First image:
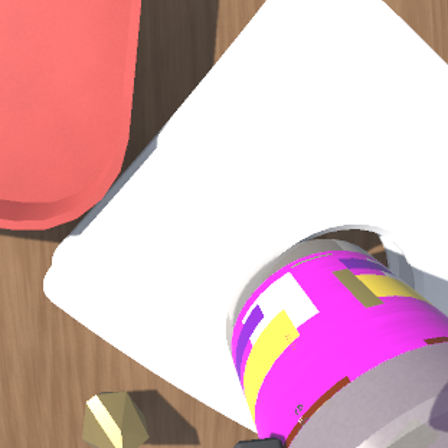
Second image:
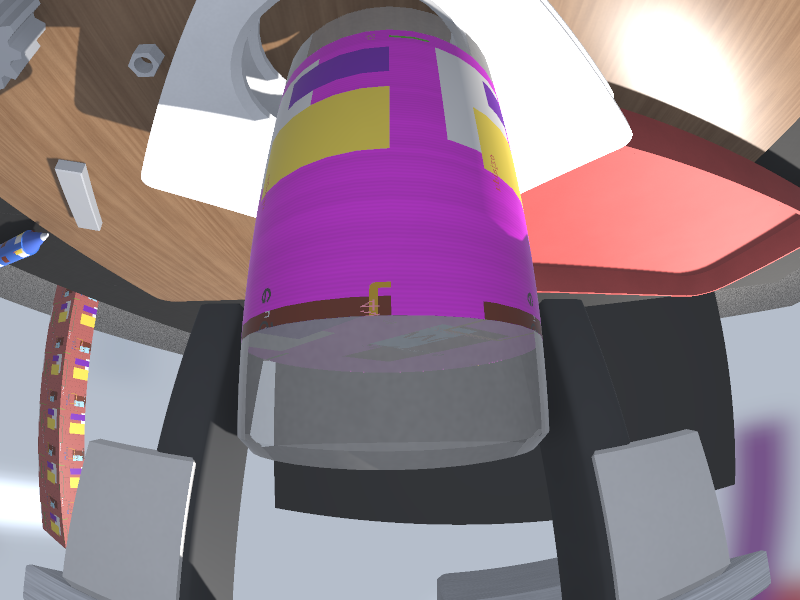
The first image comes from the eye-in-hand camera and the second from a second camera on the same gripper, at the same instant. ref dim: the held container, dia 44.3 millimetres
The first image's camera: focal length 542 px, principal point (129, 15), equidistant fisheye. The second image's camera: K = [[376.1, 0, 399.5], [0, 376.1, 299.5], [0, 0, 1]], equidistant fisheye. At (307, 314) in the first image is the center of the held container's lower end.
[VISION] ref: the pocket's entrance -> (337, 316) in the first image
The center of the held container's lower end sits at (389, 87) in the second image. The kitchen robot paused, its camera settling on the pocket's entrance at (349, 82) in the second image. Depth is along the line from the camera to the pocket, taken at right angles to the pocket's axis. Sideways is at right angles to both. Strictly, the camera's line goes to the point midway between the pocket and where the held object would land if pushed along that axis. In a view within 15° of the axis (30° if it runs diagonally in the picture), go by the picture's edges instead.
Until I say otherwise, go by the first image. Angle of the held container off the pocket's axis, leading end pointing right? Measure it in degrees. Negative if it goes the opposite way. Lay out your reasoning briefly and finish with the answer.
Leading end at (307, 314)
50 mm back along its center line: (385, 424)
If it were straight, that would be at (385, 424)
The difference has a component of 0.0 px left
At about 5.57 px/mm, that's 0.0 / 5.57 = 0.0 mm
Its rear end leans asin(0.0 / 50) = 0° that way
So: 0
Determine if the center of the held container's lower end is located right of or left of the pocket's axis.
Left
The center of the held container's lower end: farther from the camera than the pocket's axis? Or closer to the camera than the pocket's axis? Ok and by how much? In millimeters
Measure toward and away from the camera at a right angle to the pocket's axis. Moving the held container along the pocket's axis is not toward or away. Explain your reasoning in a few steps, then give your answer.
The first image: leading end at (307, 314), pocket at (337, 316)
The second image: leading end at (389, 87), pocket at (349, 82)
Let g be the gap along the axis, d the offset away from the first image's camera, and s the offset to the right in the first image
s ≈ -6.0 mm
In the first image it looks -5.5 mm out along the axis: 0.58 g + 0.81 d + 0.03 s = -5.5
In the second image it looks 0.5 mm out along the axis: 0.63 g - 0.55 d + 0.55 s = 0.5
Solving: g = 0.2 mm, d = -6.7 mm
So: 6.7 mm closer
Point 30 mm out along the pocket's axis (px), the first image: (383, 372)
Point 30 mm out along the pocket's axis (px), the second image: (339, 190)
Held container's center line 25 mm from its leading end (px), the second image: (389, 174)
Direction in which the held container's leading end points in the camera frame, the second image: [-0.02, -0.95, 0.31]
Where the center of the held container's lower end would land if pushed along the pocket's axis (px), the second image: (389, 87)
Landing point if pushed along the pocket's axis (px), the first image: (307, 313)
